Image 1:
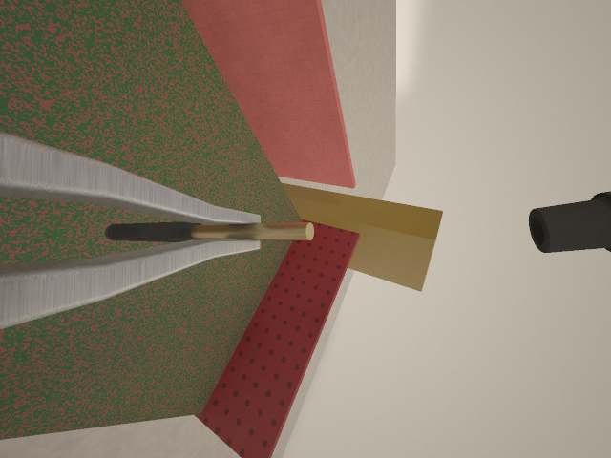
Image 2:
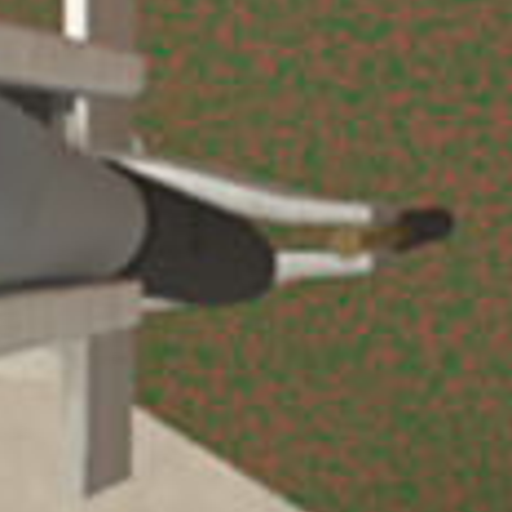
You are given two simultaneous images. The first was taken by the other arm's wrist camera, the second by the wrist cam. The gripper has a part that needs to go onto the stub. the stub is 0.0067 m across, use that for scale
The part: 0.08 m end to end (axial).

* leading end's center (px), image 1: (537, 230)
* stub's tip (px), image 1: (310, 231)
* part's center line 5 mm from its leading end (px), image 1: (565, 227)
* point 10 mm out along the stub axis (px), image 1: (335, 231)
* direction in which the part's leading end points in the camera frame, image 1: [-0.88, 0.16, 0.45]
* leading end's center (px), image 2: (242, 265)
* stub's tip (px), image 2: (345, 244)
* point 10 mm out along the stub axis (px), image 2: (334, 246)
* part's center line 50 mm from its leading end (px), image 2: (107, 226)
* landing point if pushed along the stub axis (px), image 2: (337, 244)
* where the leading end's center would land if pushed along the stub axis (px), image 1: (307, 231)
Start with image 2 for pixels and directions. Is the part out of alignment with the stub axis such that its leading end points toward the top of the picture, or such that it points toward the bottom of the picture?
down
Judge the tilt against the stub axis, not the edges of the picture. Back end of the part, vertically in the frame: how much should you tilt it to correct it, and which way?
8°, down
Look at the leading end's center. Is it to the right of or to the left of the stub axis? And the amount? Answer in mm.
left, 1.8 mm
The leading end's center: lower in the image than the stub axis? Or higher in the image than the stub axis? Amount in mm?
lower, 0.1 mm
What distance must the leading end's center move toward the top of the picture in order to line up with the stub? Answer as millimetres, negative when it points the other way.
+0.1
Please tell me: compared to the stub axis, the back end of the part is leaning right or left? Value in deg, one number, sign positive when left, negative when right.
-1
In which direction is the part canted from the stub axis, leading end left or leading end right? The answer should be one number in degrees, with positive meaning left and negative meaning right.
+1
